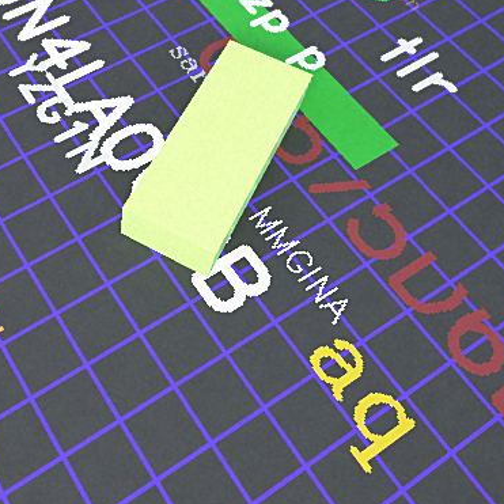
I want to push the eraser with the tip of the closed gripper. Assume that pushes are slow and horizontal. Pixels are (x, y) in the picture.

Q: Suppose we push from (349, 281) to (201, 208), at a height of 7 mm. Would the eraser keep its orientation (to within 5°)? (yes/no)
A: no

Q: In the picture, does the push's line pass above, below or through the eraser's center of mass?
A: Below it

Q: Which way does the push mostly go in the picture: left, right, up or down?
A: left
